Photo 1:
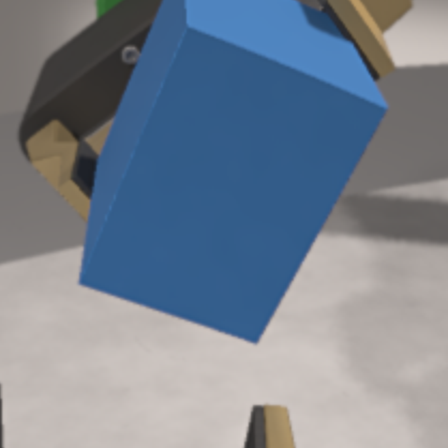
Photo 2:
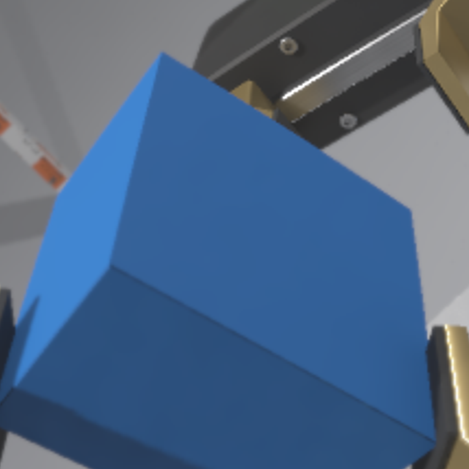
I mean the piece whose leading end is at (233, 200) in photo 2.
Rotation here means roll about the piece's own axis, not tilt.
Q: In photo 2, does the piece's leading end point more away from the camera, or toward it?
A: Away

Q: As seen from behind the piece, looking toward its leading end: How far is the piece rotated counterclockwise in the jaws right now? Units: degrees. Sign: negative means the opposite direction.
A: -31

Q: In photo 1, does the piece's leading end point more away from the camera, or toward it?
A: Toward
